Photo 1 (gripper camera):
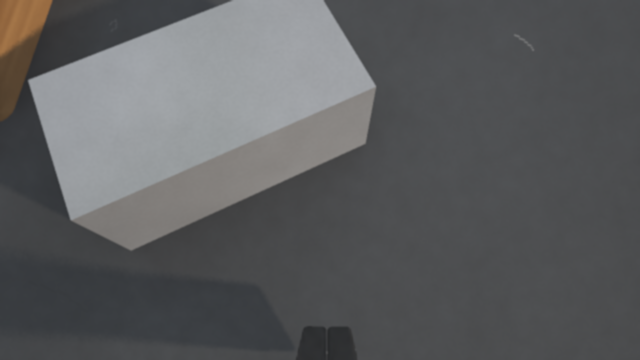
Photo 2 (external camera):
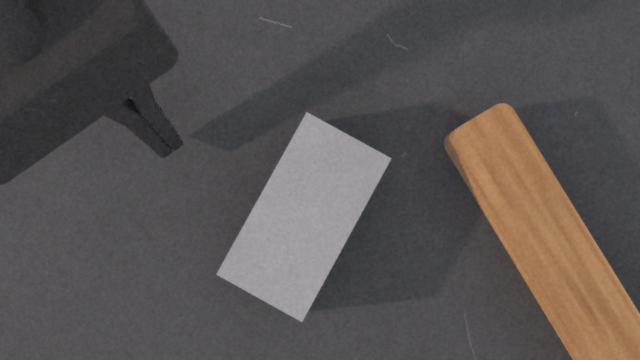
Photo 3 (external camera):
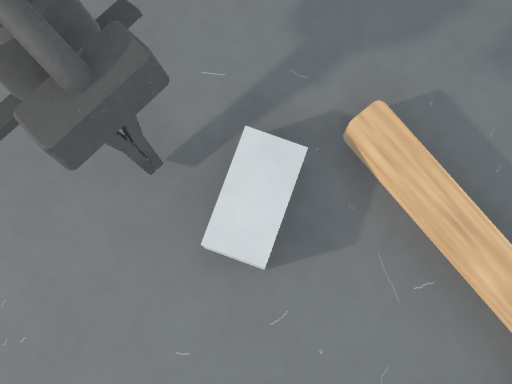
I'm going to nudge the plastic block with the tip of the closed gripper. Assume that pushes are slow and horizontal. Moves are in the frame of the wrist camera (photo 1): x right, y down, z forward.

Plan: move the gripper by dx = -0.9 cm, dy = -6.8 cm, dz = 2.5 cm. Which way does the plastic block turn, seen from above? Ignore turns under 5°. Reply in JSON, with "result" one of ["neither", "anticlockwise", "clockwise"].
{"result": "anticlockwise"}
